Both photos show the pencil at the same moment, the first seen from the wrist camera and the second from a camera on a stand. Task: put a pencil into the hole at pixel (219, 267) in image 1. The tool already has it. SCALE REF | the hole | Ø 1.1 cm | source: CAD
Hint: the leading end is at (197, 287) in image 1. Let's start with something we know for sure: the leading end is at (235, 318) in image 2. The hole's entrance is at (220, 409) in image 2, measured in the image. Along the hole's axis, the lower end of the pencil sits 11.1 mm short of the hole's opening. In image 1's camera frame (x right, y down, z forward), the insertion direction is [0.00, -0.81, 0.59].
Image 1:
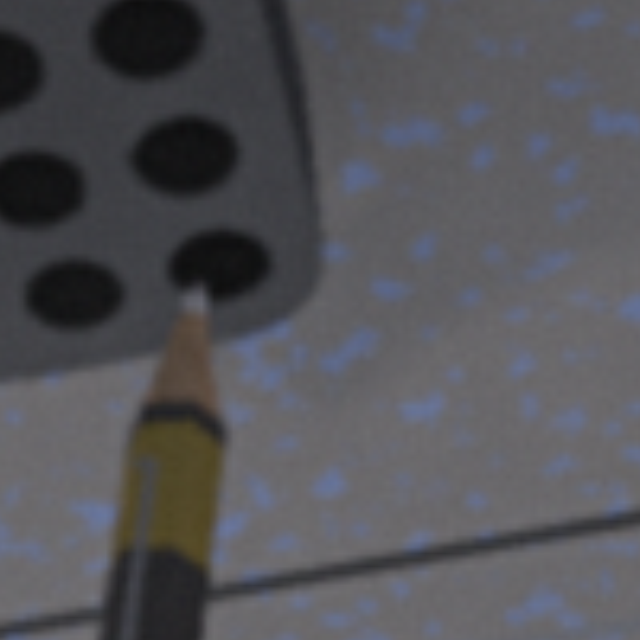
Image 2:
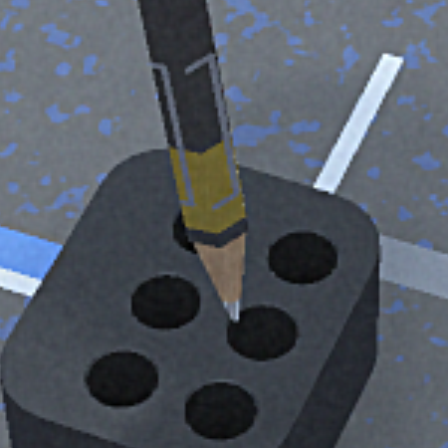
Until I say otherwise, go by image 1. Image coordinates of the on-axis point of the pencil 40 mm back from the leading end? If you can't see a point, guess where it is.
(155, 593)

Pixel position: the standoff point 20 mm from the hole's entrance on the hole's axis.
(229, 405)

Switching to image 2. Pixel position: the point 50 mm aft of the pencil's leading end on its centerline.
(185, 63)

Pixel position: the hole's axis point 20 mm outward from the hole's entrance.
(215, 326)

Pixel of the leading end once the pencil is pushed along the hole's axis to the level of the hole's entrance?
(237, 364)

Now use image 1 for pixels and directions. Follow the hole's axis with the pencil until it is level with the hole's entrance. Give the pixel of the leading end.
(192, 212)

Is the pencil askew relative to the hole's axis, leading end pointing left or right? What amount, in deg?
right, 8°

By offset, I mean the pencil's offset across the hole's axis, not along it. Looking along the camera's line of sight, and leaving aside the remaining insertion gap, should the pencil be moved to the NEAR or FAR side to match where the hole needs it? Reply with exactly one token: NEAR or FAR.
FAR

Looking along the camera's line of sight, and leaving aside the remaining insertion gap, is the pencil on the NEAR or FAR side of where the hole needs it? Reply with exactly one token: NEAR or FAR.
NEAR

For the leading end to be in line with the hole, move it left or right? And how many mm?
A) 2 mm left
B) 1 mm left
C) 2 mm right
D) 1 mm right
C

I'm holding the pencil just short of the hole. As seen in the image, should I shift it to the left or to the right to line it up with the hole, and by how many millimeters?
To the right, 2 mm

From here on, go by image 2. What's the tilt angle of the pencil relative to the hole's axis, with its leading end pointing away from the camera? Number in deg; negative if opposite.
-5
